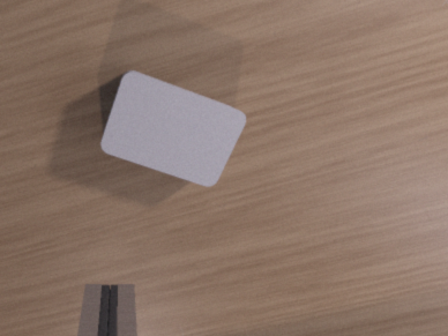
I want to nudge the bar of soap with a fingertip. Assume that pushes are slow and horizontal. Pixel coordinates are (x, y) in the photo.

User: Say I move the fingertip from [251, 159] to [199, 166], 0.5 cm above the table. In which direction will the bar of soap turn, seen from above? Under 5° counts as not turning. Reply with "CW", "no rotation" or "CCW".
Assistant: CW
